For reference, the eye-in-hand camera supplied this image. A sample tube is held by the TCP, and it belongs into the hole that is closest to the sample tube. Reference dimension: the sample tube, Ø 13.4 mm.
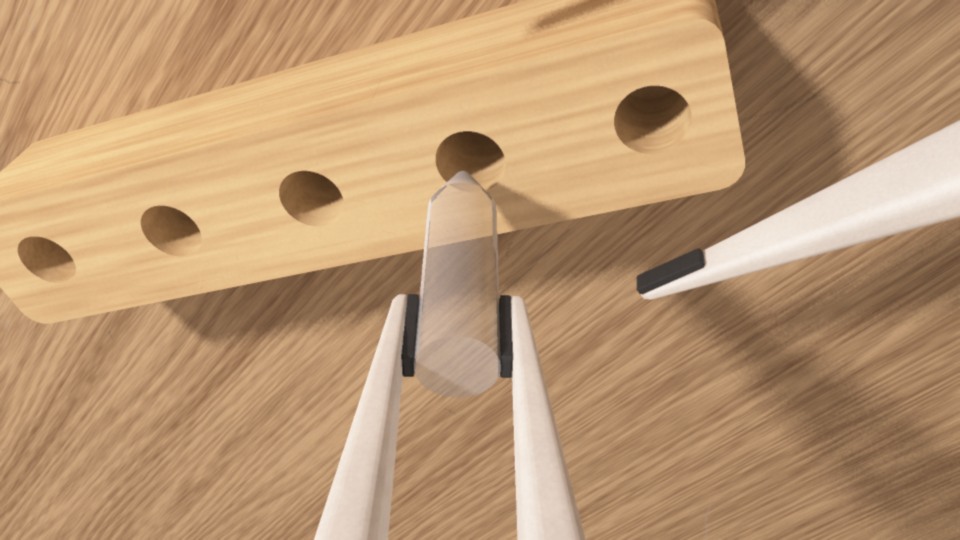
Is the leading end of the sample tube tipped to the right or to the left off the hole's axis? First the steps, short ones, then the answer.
Leading end at (463, 178)
50 mm back along its center line: (457, 348)
If it were straight, that would be at (414, 345)
The difference has a component of 42.2 px to the right
At about 6.32 px/mm, that's 42.2 / 6.32 = 6.7 mm
Its rear end leans asin(6.7 / 50) = 8° that way, so its leading end points to the left
Final answer: left
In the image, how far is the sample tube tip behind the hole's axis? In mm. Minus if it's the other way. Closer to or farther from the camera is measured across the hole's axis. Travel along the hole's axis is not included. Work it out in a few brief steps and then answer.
Leading end at (463, 178), hole at (470, 162)
Gap along the axis ≈ 5.3 mm
Pushed straight in, it lands at (467, 164)
Its miss has a component of 3.1 px away from the viewer
Scale that way ≈ 4.06 px/mm
Offset = 3.1 / 4.06 = 0.8 mm
Final answer: +0.8
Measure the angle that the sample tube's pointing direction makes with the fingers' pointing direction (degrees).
0
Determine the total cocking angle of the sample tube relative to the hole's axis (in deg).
8
